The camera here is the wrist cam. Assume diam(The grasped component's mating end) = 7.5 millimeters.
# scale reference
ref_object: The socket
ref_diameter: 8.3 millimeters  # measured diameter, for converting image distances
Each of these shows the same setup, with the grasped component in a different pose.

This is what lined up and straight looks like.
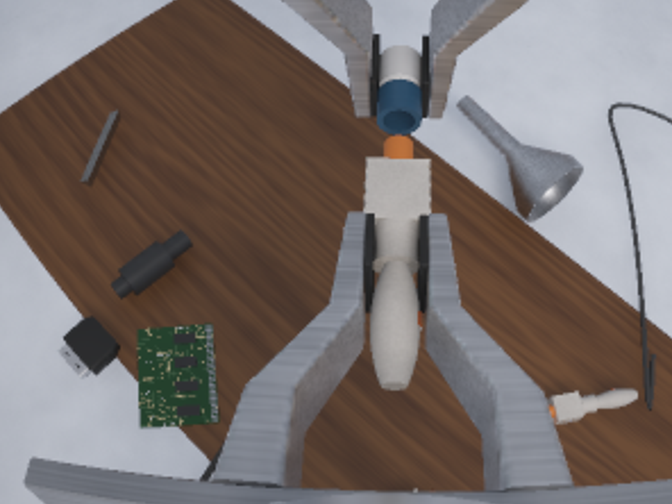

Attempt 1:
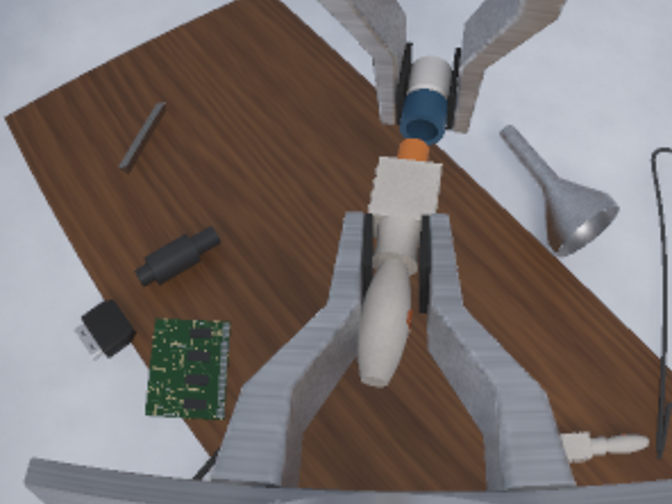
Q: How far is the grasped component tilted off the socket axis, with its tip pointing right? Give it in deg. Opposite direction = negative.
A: 0
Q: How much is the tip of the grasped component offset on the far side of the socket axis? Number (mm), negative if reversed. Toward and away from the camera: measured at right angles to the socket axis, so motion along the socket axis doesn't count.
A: +0.4
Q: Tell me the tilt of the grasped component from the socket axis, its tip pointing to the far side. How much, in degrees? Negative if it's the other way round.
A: 0
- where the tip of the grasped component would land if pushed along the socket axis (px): (417, 130)

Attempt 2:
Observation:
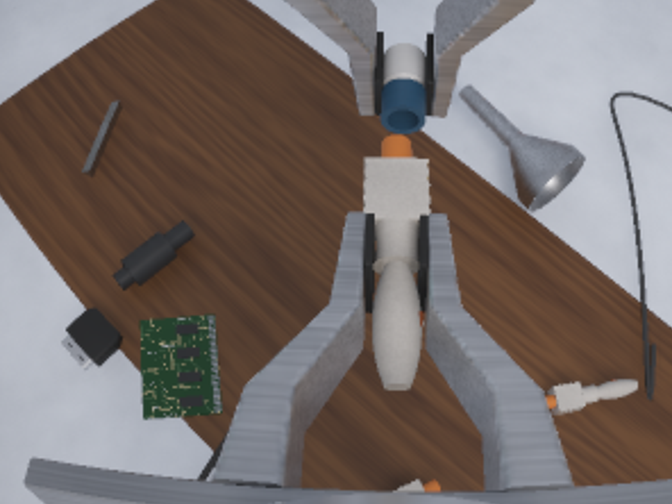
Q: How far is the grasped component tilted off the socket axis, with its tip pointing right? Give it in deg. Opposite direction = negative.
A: -1
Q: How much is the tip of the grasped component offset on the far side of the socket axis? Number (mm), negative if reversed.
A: -0.1
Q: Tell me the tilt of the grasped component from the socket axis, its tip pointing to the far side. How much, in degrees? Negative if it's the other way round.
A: +1
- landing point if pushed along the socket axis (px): (396, 119)

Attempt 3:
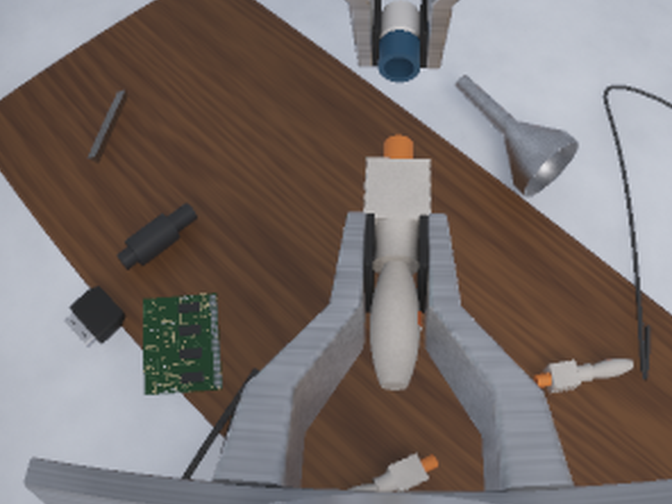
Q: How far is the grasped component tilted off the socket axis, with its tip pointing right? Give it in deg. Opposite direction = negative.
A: 0
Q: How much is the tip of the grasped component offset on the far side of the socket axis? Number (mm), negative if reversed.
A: 0.0
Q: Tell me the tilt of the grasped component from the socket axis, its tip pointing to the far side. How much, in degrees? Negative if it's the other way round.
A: 0
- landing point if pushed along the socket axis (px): (400, 68)

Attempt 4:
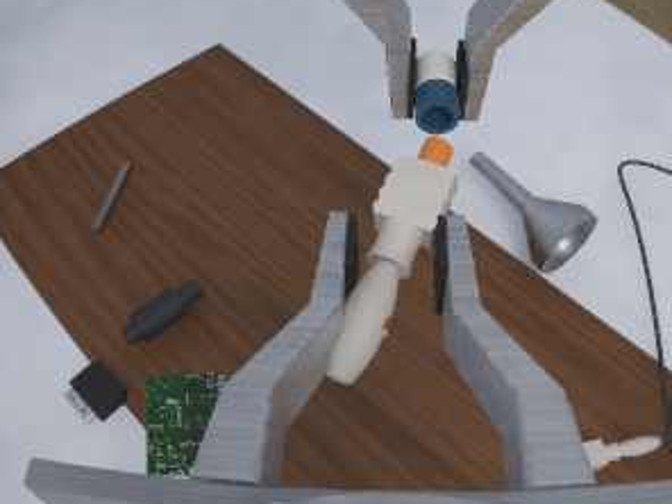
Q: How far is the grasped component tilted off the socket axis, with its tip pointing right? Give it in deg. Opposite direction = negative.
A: +22
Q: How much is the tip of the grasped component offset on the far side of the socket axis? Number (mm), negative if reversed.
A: -1.6
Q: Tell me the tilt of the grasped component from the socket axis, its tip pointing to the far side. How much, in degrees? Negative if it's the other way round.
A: -12
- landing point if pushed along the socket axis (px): (438, 113)
